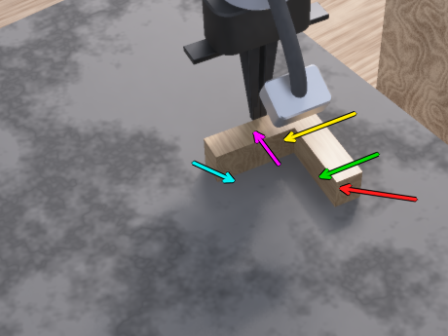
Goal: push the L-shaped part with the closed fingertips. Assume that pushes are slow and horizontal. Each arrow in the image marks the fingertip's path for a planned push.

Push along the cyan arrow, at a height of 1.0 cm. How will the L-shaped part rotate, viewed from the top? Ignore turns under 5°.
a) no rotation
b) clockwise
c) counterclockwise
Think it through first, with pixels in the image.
The push goes from [193, 162] to [232, 180].
In the image, it goes mostly right.
The center of mass is at [288, 149]. Projected to the push's height, it's at [288, 154].
The push's line passes below the center of mass.
Pushing right, below the center of mass, turns it counterclockwise.
Answer: c
